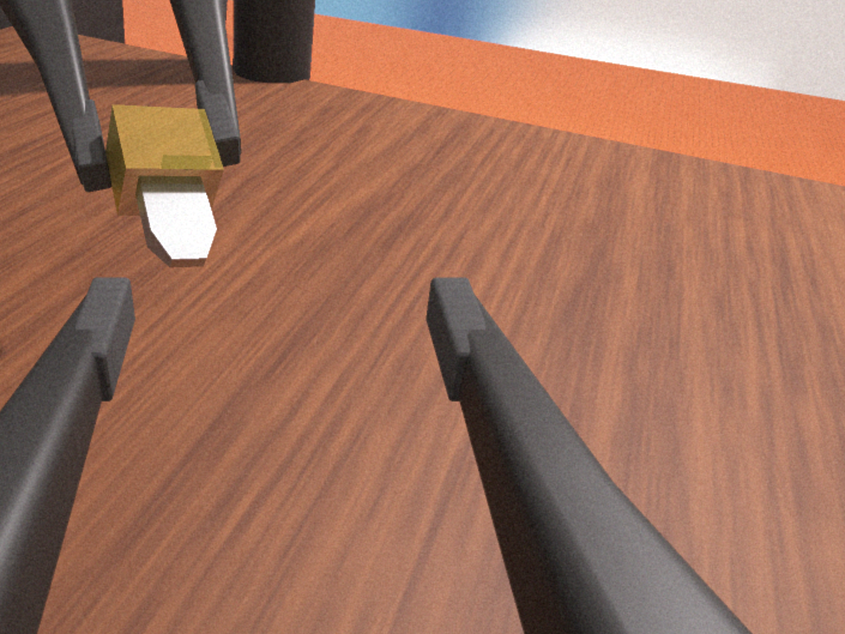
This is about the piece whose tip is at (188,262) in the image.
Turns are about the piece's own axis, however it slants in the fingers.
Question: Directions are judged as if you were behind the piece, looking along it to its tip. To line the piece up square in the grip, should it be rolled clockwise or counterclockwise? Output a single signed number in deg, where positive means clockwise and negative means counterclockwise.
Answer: 17
